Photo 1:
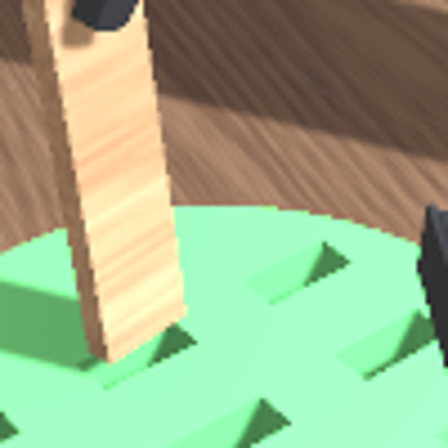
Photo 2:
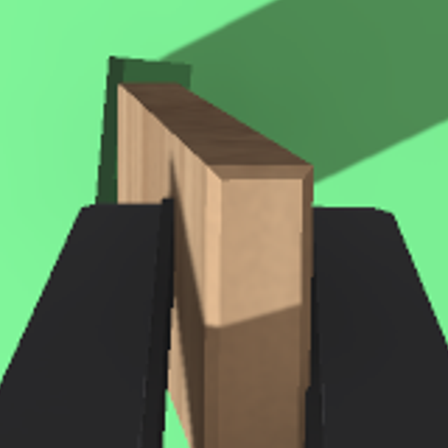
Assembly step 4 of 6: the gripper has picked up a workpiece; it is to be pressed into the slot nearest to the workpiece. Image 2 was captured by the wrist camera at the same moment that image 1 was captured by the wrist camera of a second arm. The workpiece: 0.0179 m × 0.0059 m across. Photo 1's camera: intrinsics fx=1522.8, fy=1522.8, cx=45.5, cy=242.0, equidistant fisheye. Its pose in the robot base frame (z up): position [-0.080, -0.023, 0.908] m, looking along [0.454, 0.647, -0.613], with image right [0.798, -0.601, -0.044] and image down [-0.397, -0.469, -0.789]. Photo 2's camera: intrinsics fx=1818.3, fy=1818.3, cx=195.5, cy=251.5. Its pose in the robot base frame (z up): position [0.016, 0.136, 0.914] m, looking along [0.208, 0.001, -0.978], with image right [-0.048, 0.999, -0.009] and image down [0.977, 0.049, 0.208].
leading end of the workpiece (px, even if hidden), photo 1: (138, 335)
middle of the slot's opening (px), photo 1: (138, 353)
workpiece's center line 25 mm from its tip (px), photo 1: (119, 219)
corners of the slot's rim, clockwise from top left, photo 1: (76, 363), (169, 317), (198, 342), (104, 390)
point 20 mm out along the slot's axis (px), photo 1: (137, 264)
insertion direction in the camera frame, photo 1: [0.04, 0.79, 0.61]
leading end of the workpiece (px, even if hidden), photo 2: (146, 170)
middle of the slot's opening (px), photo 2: (140, 159)
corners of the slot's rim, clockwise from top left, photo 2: (108, 55), (192, 64), (172, 260), (90, 252)
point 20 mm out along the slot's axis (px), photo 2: (132, 193)
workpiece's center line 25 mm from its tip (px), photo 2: (167, 199)
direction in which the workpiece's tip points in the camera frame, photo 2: [-0.10, -0.15, 0.98]
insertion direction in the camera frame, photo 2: [0.01, -0.21, 0.98]
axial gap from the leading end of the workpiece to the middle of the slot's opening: 3 mm
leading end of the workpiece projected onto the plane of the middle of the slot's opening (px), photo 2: (147, 165)
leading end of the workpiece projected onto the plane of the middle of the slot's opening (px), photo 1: (138, 349)

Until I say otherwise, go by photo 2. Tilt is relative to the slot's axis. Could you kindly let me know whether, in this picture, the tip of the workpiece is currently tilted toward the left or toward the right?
The tip is tilted toward the left.

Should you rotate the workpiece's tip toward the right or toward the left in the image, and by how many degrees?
Toward the right, 6.2°

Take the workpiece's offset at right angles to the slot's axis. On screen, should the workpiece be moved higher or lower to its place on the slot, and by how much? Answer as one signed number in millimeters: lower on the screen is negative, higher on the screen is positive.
+1 mm

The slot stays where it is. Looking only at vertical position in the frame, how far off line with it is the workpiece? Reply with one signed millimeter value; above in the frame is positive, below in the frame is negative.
-1 mm

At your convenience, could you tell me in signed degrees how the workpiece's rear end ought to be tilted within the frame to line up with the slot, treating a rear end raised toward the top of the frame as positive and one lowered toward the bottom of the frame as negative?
-3.6°

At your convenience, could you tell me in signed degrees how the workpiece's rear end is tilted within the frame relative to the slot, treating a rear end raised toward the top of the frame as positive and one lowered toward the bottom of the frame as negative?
+3.6°

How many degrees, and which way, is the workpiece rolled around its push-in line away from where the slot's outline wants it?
5.1° counterclockwise.

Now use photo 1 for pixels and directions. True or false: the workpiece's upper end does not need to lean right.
false

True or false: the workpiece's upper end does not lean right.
true
